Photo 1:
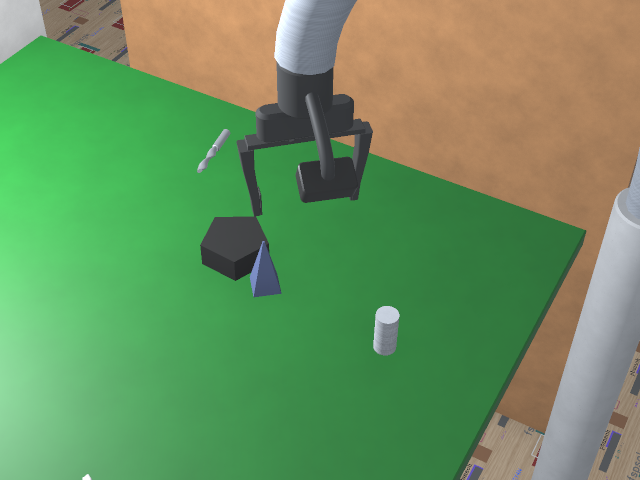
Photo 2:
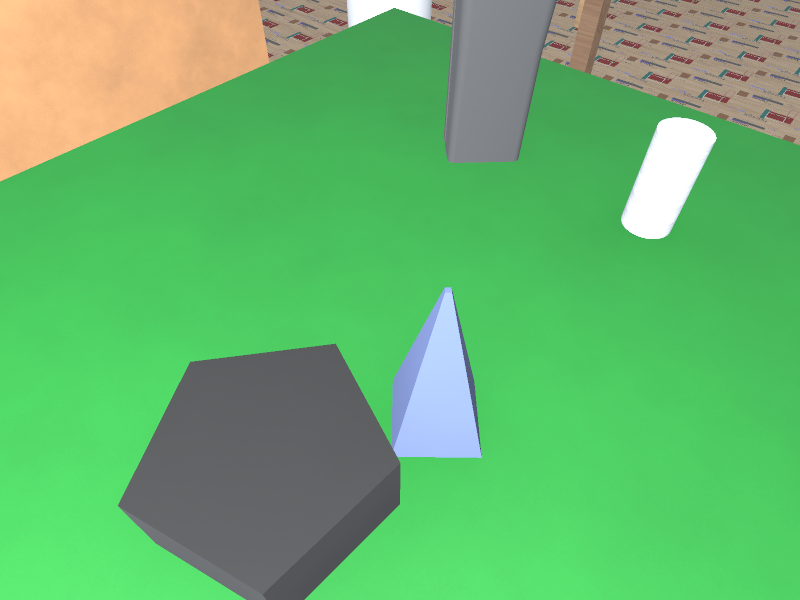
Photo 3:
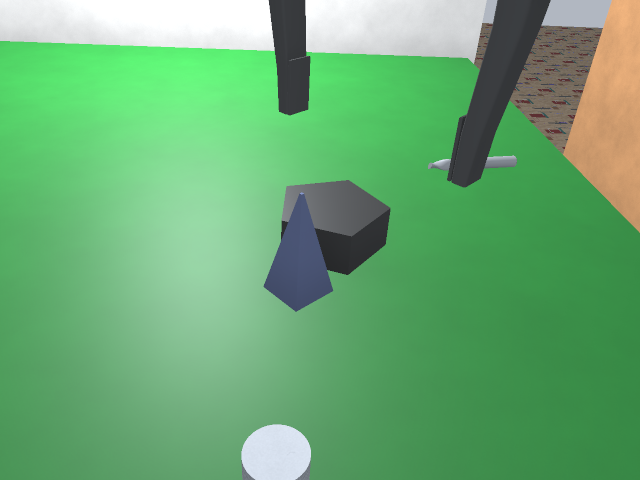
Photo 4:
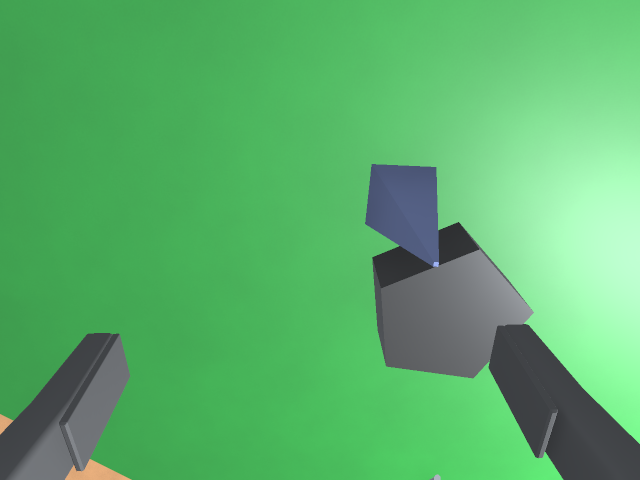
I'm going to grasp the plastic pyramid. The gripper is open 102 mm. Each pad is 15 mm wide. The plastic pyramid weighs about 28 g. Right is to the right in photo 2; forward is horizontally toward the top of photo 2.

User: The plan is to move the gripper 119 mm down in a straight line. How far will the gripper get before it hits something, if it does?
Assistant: About 57 mm
